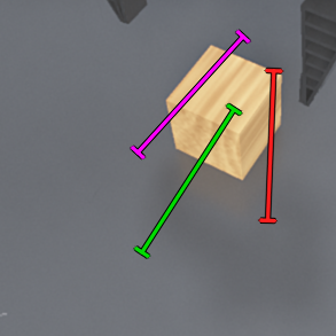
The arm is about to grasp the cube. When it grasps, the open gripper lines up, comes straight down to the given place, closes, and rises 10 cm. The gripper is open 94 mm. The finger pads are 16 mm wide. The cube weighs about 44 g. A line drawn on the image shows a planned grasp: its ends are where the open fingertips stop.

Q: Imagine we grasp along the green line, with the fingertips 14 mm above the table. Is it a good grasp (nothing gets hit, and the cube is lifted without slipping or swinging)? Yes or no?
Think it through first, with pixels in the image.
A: Open fingertips: (142, 252) and (234, 109)
Way in: a finger hits the cube at (219, 70).
Answer: No
